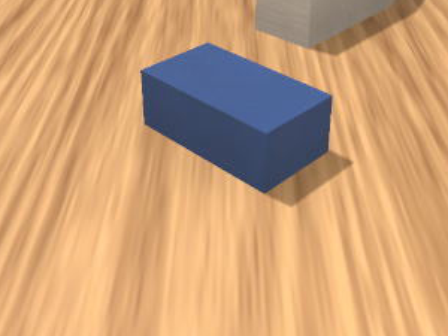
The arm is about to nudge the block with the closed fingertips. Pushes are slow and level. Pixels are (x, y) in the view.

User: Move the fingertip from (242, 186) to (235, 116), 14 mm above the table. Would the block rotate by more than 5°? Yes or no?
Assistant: Yes
